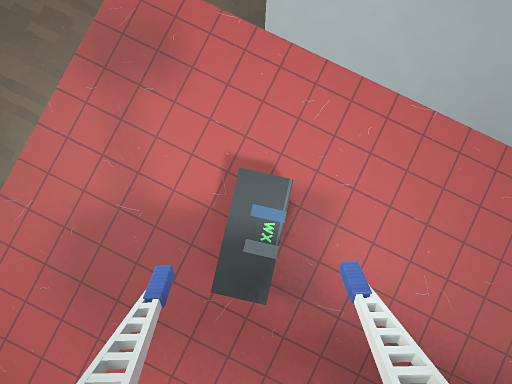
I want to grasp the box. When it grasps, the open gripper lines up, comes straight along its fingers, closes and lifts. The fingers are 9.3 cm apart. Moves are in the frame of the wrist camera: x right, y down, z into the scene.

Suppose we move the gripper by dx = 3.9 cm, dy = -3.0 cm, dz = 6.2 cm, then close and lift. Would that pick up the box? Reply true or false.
false

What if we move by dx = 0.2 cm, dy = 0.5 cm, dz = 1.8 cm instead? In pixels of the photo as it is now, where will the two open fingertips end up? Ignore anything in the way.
[186, 269] and [333, 266]
